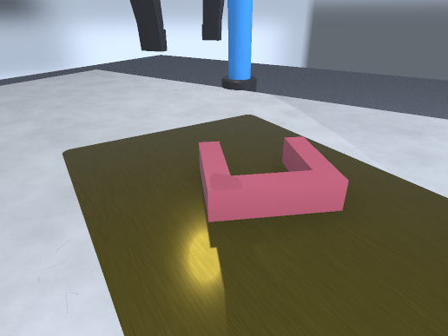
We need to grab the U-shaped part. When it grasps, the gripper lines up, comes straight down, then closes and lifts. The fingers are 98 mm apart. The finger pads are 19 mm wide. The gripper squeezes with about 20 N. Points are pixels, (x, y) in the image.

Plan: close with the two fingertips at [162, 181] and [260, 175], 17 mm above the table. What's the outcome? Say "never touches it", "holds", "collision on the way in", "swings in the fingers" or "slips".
holds
